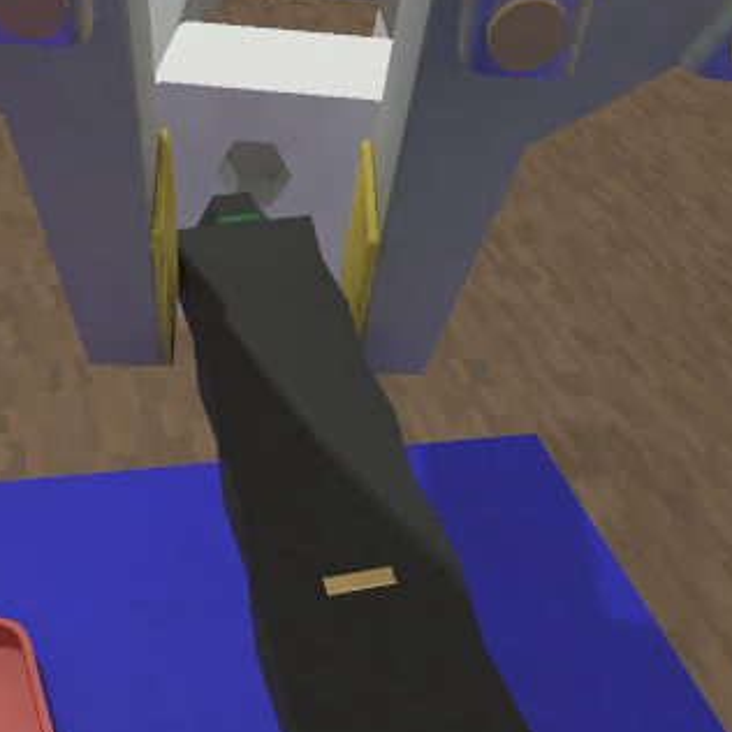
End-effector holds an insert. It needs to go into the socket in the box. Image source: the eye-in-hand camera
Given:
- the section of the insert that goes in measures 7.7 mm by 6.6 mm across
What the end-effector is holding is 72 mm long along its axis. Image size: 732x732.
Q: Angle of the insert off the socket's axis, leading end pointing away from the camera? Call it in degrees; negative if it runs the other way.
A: -2
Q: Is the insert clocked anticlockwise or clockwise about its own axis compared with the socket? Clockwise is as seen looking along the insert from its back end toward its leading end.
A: Anticlockwise
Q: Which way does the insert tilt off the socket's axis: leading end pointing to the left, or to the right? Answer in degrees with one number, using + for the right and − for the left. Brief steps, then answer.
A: Leading end at (231,220)
50 mm back along its center line: (353,605)
If it were straight, that would be at (159,574)
The difference has a component of 200.1 px to the right
At about 14.97 px/mm, that's 200.1 / 14.97 = 13.4 mm
Its back end leans asin(13.4 / 50) = 16° that way, so its leading end points to the left
Final answer: -16
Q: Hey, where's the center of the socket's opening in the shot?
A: (253,174)
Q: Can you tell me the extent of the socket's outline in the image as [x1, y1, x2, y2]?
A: [217, 140, 289, 206]
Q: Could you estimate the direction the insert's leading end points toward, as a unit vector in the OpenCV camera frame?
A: [-0.24, -0.70, 0.67]
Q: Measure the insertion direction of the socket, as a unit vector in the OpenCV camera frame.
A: [0.01, -0.65, 0.76]
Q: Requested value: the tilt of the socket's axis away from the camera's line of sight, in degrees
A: 24 degrees
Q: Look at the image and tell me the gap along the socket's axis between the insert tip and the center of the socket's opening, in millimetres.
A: 12.7 mm
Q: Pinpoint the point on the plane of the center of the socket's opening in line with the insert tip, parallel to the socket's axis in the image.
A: (242,171)
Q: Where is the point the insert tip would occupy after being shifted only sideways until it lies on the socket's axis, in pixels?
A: (244,224)
